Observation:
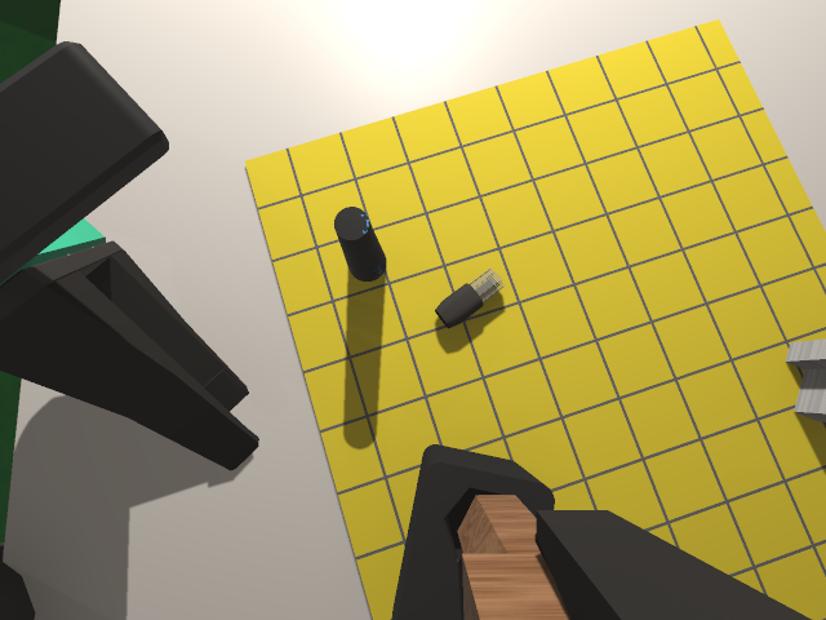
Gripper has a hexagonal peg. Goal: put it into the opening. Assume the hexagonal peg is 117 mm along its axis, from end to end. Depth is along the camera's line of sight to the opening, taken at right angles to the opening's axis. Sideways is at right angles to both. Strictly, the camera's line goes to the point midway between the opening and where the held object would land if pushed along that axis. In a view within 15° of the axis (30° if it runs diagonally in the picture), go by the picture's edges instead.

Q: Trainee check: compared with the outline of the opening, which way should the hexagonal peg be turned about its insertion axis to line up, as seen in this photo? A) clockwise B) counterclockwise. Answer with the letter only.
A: A
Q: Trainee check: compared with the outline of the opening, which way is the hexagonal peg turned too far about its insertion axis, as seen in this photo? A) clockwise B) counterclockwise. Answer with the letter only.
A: B
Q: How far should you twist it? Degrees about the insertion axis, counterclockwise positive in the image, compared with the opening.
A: -12
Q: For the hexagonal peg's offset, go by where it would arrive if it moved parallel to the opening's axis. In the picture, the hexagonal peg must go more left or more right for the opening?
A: More left
